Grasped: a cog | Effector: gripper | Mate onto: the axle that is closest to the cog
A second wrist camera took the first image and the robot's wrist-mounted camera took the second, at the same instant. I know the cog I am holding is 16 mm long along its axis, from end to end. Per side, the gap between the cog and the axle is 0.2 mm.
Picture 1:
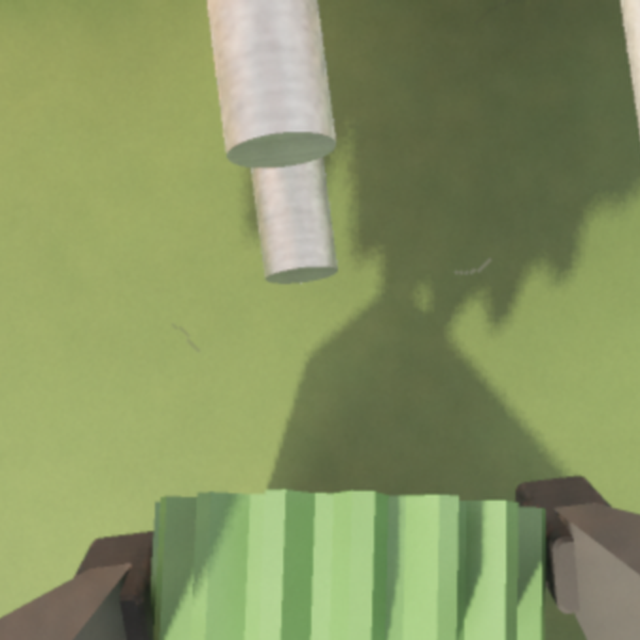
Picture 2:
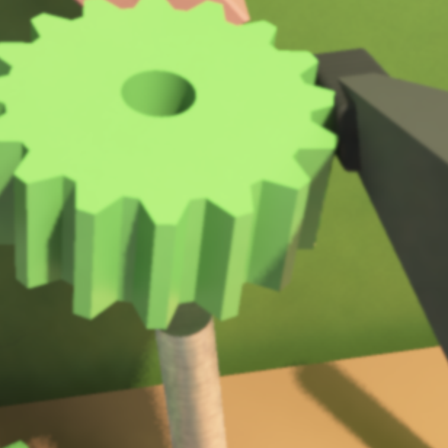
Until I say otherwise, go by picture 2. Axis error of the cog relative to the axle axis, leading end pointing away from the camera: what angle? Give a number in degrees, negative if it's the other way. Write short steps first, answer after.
If it were straight, the cog would be seen about 50° from end-on
It's seen about 47° from end-on
Its rear end leans 50 - 47 = 3° nearer to the camera, so its leading end points further from the camera
Final answer: +3
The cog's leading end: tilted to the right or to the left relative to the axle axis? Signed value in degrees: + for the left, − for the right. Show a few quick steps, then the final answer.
Leading end at [150, 193]
10 mm back along its center line: [155, 134]
If it were straight, that would be at [142, 131]
The difference has a component of 12.6 px to the right
At about 8.05 px/mm, that's 12.6 / 8.05 = 1.6 mm
Its rear end leans asin(1.6 / 10) = 9° that way, so its leading end points to the left
Final answer: +9
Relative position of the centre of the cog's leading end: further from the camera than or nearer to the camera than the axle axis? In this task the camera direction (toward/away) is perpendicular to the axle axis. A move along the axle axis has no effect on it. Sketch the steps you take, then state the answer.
Picture 2: leading end at [150, 193], axle at [182, 314]
Picture 1: leading end at [351, 508], axle at [301, 275]
Let g be the gap along the axis, d the offset away from picture 2's camera, and s the offset to the right in picture 2
s ≈ -2.2 mm
In picture 2 it looks 15.5 mm out along the axis: 0.69 g + 0.73 d + 0.01 s = 15.5
In picture 1 it looks 26.7 mm out along the axis: 0.98 g + 0.21 d = 26.7
Solving: g = 28.5 mm, d = -5.6 mm
Final answer: Nearer
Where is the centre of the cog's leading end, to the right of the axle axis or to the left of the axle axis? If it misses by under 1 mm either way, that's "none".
Left
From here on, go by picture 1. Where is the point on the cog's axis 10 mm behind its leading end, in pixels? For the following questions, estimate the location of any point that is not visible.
[348, 597]
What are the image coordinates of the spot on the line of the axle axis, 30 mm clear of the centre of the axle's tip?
[333, 524]
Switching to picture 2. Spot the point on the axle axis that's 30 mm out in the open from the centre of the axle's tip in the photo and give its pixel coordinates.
[162, 155]
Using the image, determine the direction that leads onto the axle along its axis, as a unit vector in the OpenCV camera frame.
[0.10, 0.85, 0.52]
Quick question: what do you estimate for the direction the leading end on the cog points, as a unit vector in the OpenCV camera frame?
[-0.07, 0.82, 0.57]
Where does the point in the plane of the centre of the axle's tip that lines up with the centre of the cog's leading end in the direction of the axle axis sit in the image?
[171, 345]
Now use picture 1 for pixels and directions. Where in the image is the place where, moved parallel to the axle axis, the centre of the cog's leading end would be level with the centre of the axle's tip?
[319, 262]
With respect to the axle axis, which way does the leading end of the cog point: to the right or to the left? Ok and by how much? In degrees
Right, 9 deg
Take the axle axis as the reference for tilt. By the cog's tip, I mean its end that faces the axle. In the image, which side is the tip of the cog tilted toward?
Right
